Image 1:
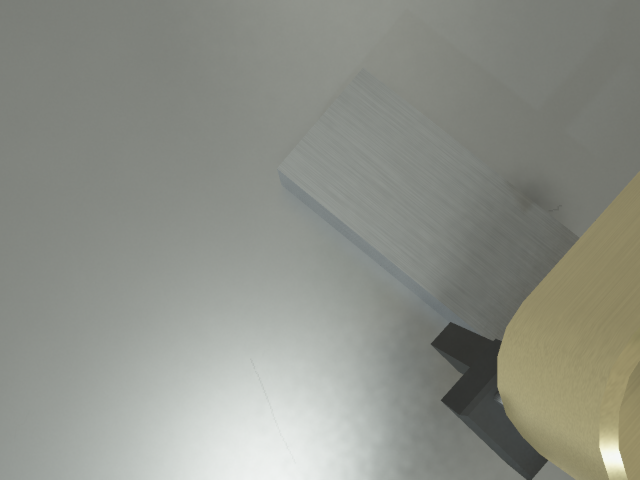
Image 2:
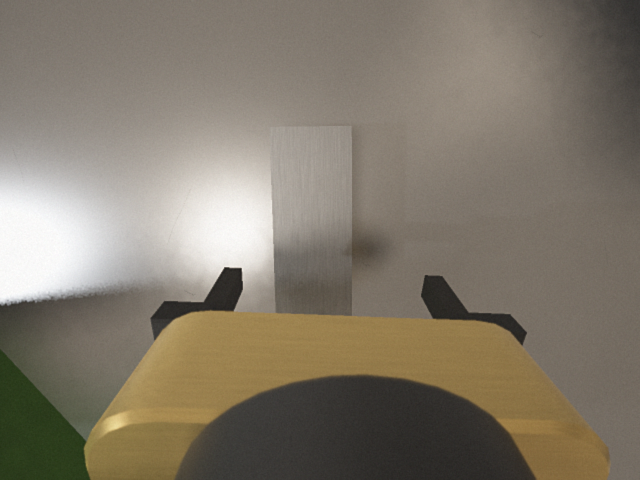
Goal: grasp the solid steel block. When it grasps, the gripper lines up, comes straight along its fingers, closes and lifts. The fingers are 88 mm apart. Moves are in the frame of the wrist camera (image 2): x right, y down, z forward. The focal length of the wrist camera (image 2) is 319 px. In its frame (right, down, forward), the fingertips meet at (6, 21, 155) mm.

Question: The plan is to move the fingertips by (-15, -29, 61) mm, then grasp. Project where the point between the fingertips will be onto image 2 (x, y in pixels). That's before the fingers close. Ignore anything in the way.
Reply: (306, 227)

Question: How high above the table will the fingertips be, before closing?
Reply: 8 mm

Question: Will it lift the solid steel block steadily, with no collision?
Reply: Yes.

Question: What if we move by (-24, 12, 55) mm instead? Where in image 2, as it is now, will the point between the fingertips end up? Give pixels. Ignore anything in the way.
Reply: (294, 288)

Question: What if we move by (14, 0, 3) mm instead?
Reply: (360, 281)

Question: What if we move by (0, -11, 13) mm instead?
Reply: (331, 258)

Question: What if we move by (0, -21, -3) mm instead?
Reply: (333, 239)

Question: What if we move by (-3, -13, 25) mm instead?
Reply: (326, 253)

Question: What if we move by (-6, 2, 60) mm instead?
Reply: (321, 272)

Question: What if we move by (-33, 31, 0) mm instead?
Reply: (266, 344)
